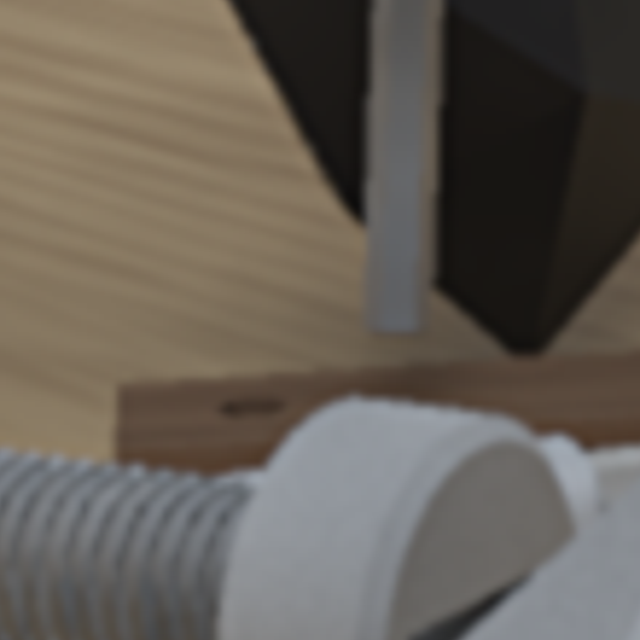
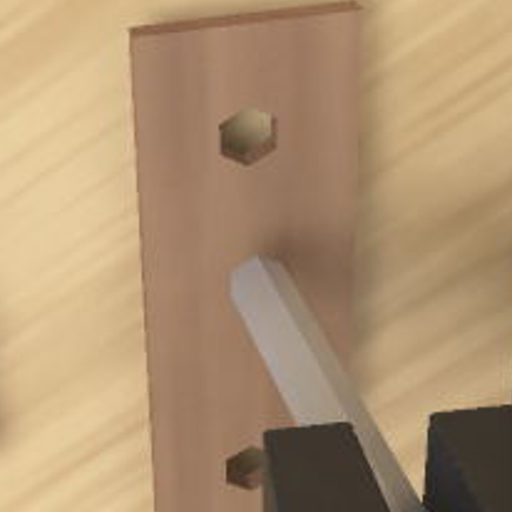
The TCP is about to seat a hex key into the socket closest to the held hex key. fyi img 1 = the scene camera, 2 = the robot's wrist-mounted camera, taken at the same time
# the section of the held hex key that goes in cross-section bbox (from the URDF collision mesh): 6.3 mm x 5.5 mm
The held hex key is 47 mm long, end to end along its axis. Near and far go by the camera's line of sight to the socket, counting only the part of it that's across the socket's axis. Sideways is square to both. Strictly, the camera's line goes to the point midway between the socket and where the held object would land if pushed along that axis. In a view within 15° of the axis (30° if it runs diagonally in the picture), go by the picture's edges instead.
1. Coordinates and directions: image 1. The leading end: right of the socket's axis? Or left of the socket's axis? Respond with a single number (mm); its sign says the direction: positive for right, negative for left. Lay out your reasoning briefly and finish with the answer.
Leading end at (396, 331), socket at (252, 407)
Gap along the axis ≈ 6.5 mm
Pushed straight in, it lands at (397, 400)
Its miss has a component of 145.7 px right
Scale that way ≈ 10.76 px/mm
Offset = 145.7 / 10.76 = 13.5 mm
Answer: 13.5
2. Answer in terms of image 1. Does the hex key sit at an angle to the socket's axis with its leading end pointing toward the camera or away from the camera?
Toward
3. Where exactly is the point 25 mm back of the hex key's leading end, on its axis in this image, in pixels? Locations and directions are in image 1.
(405, 62)
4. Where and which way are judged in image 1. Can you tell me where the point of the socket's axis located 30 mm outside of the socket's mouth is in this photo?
(246, 88)
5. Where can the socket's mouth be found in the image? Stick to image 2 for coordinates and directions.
(248, 136)
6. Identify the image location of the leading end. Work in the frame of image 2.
(255, 278)
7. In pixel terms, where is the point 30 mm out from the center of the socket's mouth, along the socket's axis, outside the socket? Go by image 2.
(326, 283)
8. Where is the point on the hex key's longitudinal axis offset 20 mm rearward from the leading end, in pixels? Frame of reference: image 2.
(319, 395)
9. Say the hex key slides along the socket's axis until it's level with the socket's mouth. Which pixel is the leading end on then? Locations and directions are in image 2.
(241, 247)
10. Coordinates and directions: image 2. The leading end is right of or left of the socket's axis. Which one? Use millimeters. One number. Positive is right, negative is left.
-5.8
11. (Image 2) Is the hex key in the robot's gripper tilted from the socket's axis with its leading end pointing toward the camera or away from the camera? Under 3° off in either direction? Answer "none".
Toward
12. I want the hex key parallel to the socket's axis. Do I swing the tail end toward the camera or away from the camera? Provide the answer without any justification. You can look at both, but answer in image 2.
Toward
